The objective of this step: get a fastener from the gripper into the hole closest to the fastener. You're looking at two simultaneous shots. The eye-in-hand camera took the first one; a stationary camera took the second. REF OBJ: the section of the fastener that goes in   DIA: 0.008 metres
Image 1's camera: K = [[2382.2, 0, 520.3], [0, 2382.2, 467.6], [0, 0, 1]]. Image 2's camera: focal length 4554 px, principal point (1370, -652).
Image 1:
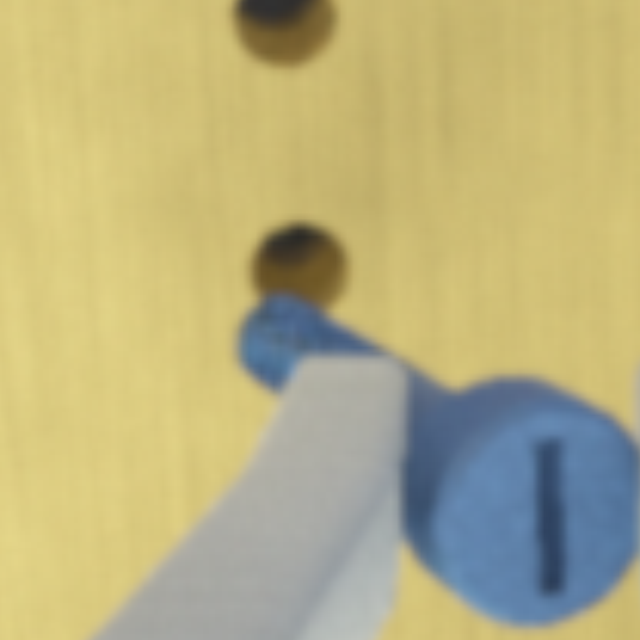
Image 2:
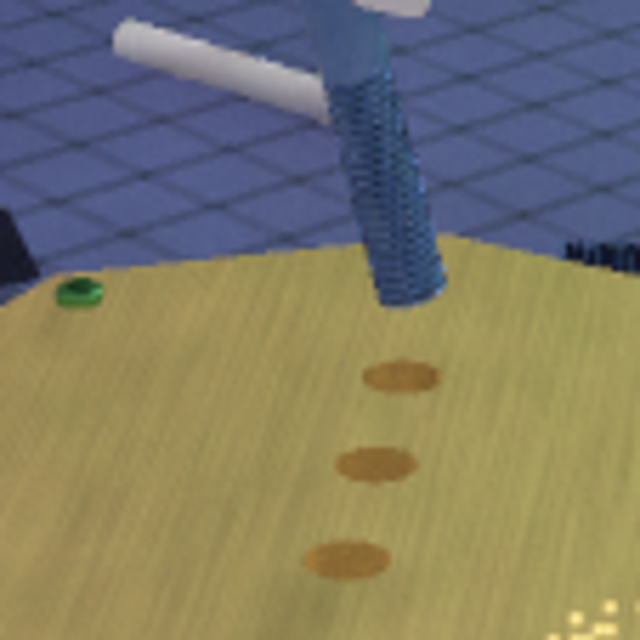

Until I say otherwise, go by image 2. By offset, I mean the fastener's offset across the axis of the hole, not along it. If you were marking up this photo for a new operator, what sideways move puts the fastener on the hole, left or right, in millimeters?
Left, 3 mm

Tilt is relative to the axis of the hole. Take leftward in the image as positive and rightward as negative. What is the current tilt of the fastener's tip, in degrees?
-16°

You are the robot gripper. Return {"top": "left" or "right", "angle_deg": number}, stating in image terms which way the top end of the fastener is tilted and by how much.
{"top": "left", "angle_deg": 16}

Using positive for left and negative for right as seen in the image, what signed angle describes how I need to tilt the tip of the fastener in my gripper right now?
16°

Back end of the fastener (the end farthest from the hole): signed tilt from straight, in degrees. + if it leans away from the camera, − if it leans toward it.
-2°
